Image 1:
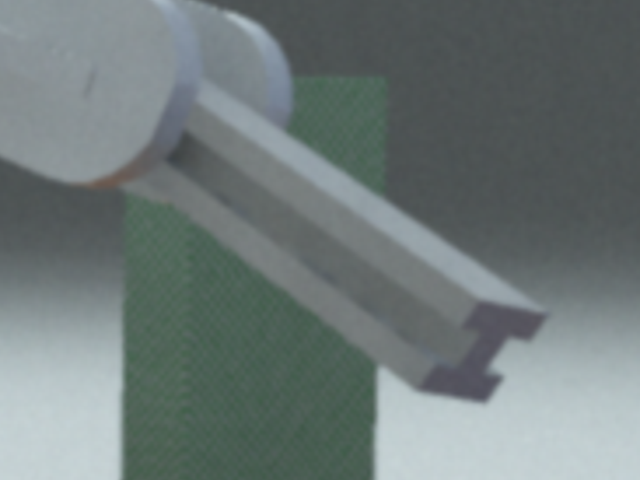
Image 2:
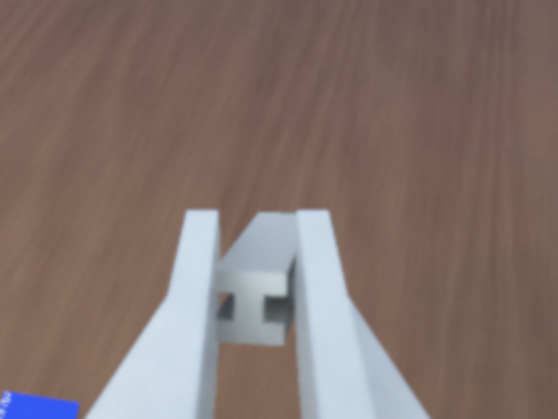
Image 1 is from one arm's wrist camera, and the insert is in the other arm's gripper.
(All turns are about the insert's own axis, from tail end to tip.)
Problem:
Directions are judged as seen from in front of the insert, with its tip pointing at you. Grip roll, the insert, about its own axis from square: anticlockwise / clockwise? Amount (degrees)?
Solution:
2° anticlockwise

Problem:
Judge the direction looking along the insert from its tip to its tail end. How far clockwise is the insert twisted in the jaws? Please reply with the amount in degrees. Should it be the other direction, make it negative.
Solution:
-2

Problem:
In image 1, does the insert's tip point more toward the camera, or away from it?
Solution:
Toward
